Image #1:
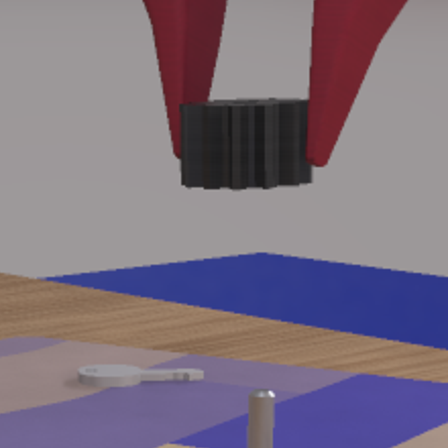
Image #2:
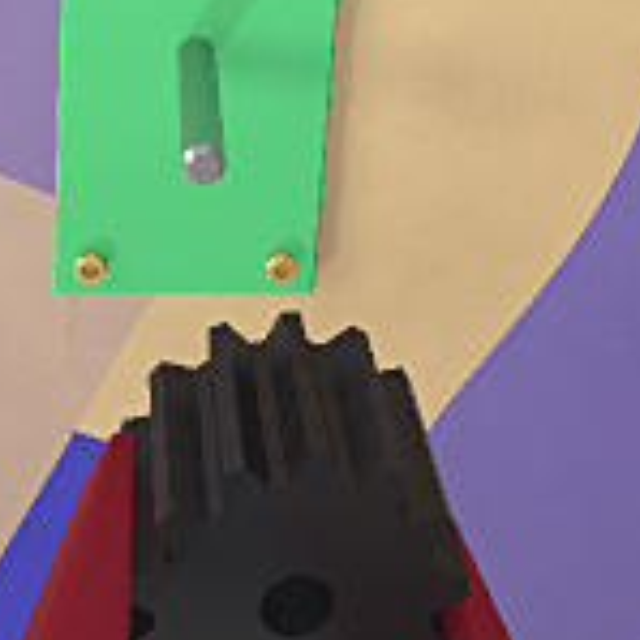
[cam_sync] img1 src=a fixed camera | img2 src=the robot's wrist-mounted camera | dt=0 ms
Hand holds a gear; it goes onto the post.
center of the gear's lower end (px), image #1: [247, 183]
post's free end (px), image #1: [261, 390]
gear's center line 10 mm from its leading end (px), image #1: [246, 133]
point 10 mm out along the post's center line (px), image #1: [262, 344]
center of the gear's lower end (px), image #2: [271, 446]
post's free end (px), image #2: [204, 168]
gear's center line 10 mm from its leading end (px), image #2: [286, 538]
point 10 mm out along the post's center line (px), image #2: [208, 217]
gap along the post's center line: 44 mm
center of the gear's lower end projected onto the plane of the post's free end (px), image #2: [238, 172]
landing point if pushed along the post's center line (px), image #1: [242, 389]
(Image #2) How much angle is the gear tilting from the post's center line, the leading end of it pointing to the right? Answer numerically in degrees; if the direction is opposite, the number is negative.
-2
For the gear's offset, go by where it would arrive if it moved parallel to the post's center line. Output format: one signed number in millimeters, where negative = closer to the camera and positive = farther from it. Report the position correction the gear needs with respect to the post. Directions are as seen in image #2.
-1
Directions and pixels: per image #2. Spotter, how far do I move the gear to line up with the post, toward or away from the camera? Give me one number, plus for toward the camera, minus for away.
+1 mm
